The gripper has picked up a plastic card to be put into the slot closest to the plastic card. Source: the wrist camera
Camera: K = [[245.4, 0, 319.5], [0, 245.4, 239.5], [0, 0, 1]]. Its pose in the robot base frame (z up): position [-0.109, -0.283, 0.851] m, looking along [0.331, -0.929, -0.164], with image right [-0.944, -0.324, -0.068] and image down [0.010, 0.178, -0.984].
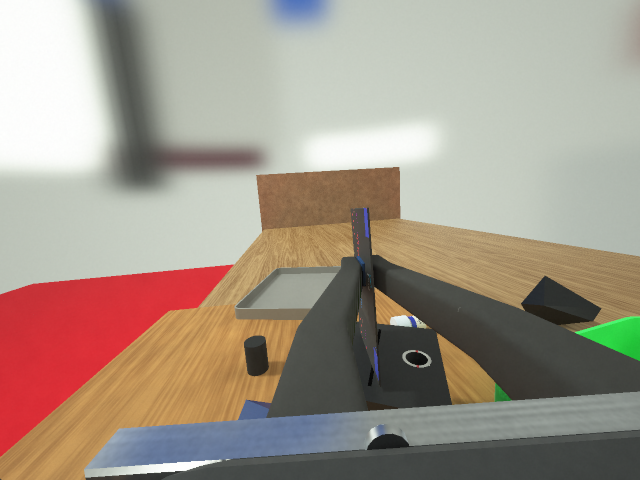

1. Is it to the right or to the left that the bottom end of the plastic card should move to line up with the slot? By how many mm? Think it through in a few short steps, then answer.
Bottom at (368, 354), slot at (375, 352)
Gap along the axis ≈ 1.4 mm
Pushed straight in, it lands at (368, 356)
Its miss has a component of 7.1 px to the left
Scale that way ≈ 1.71 px/mm
Offset = 7.1 / 1.71 = 4.2 mm
Final answer: right, 4.2 mm
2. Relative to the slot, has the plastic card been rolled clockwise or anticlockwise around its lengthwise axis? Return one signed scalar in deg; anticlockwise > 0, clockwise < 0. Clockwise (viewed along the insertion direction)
20
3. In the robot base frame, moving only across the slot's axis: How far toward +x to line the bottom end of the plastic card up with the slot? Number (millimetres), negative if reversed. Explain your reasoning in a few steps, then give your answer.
Move to the right ≈ 4.2 mm, along [-0.99, -0.15, 0.00]
Move further from the camera ≈ 4.0 mm, along [0.15, -0.99, 0.00]
x: 4.2 × -0.99 + 4.0 × 0.15 = -3.6 mm
Final answer: -3.6
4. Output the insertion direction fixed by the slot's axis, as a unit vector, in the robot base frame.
[0.00, 0.00, -1.00]
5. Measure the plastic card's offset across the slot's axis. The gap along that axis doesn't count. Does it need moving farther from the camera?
Yes.
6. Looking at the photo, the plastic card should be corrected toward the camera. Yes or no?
No
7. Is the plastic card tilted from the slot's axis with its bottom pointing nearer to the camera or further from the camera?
nearer
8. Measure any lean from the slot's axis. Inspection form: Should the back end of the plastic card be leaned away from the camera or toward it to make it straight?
The back end should be leaned 2° toward the camera.
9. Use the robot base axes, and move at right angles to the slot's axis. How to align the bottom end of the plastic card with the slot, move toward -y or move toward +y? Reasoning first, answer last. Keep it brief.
Move to the right ≈ 4.2 mm, along [-0.99, -0.15, 0.00]
Move further from the camera ≈ 4.0 mm, along [0.15, -0.99, 0.00]
y: 4.2 × -0.15 + 4.0 × -0.99 = -4.6 mm
Final answer: -y
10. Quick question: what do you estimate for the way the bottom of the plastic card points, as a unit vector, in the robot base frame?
[-0.04, 0.03, -1.00]
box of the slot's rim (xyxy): [367, 329, 381, 385]
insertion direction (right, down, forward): [0.07, 0.98, 0.16]
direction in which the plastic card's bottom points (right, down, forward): [0.09, 0.99, 0.12]
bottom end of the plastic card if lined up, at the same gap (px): (375, 350)
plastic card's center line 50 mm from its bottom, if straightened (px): (365, 272)
